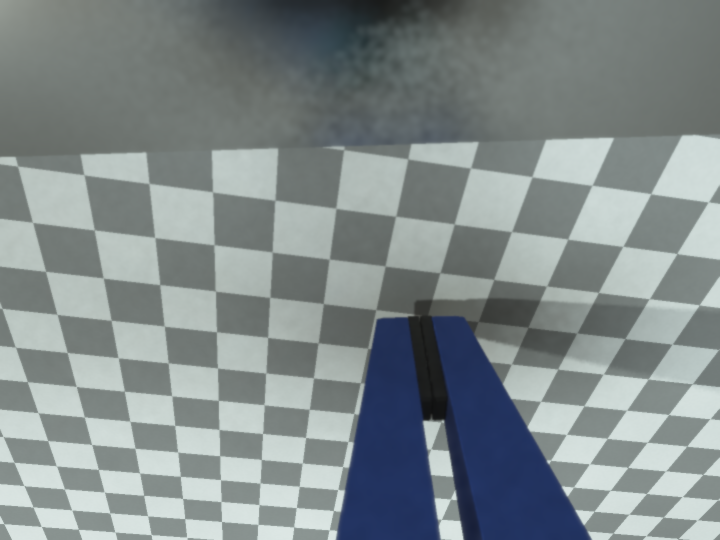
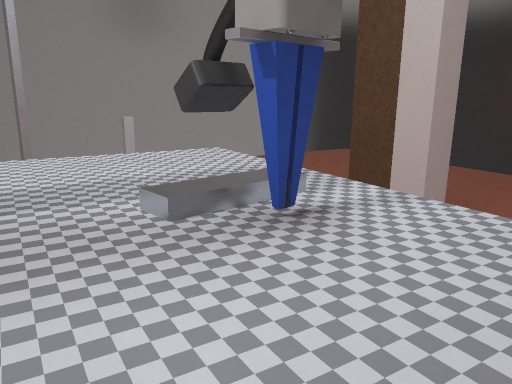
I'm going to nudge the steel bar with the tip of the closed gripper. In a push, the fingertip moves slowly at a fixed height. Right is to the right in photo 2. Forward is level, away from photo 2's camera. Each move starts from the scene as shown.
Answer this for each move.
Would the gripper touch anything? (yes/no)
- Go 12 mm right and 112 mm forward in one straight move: yes
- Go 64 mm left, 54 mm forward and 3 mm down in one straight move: yes
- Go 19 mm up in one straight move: no
